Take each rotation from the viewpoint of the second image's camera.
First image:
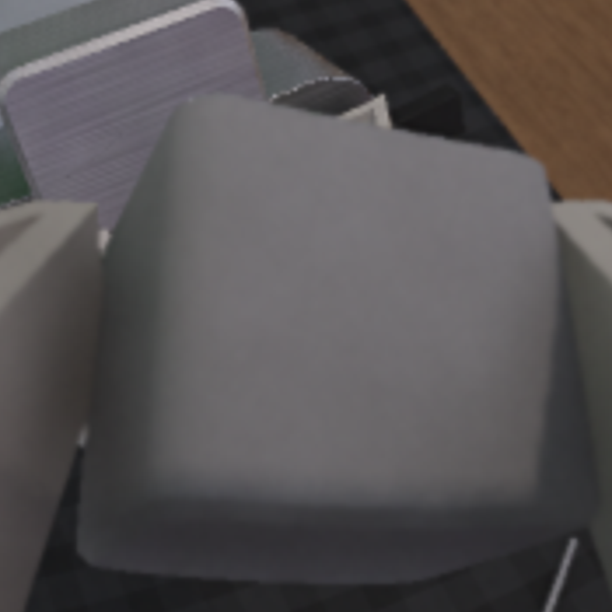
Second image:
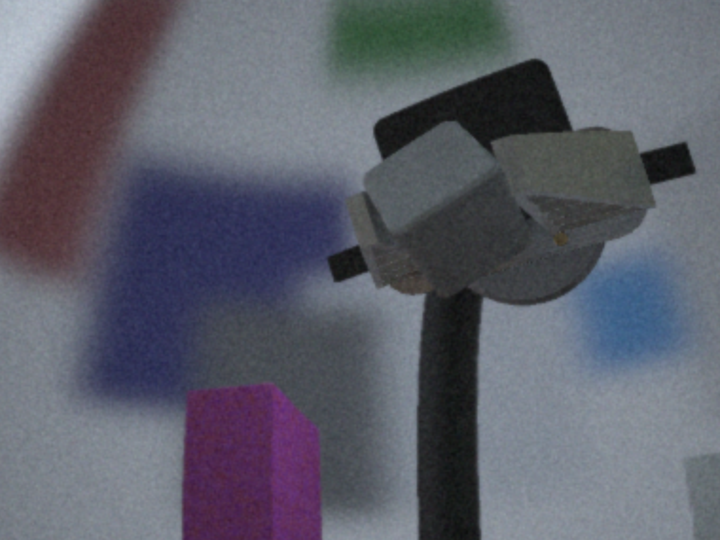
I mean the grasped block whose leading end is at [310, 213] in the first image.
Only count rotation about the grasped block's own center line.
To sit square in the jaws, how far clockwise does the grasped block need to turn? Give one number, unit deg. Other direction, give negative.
22

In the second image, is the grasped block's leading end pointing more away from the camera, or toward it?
toward
